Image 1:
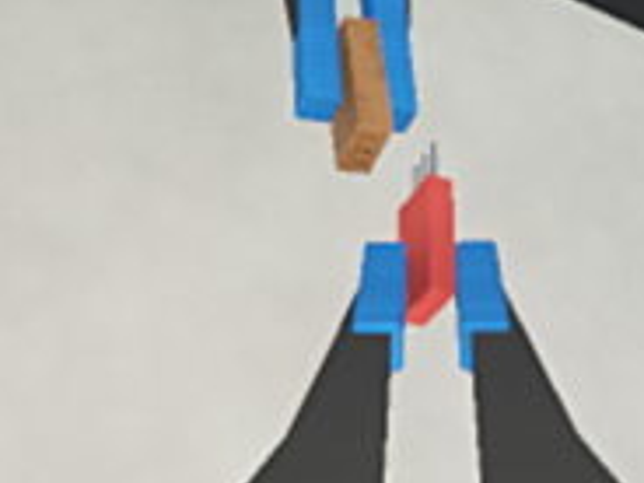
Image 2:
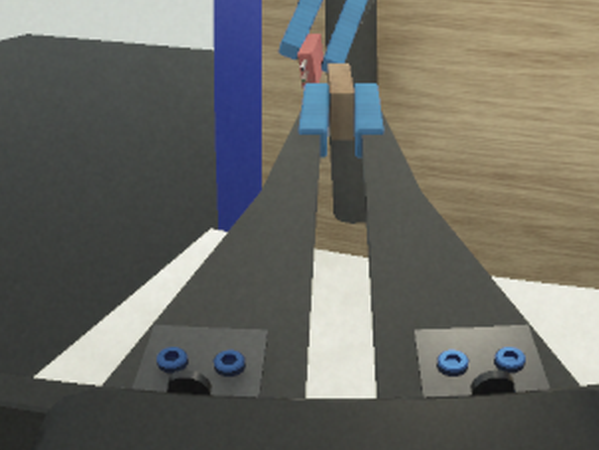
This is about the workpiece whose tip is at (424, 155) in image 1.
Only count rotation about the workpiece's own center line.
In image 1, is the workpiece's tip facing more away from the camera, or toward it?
Away
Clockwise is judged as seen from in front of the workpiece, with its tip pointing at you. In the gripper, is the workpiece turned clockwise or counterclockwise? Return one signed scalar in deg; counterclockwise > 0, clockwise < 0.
+27
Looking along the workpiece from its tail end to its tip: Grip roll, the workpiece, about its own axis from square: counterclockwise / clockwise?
Clockwise
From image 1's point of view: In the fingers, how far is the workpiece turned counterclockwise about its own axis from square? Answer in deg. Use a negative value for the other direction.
-27
